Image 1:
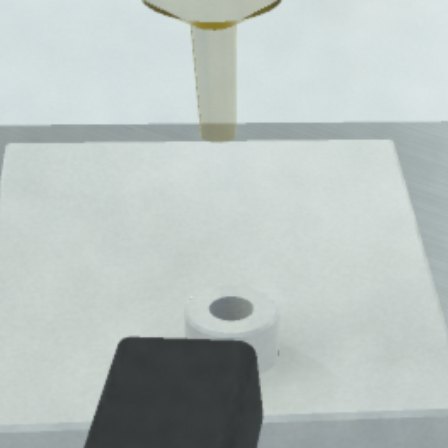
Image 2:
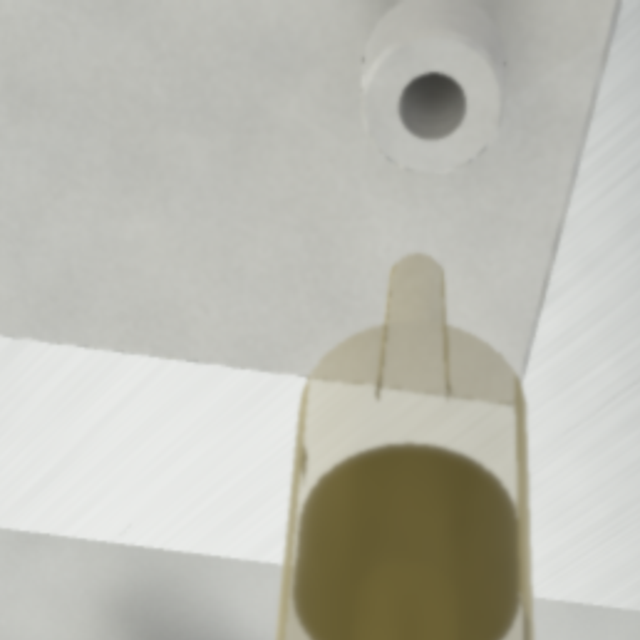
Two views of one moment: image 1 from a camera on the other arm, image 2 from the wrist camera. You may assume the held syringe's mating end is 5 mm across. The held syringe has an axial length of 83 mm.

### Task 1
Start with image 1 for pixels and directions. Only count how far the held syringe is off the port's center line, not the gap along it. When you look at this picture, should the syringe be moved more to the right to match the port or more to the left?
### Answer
right
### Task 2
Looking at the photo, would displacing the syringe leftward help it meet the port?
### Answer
No
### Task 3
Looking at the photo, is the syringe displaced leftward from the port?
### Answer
Yes
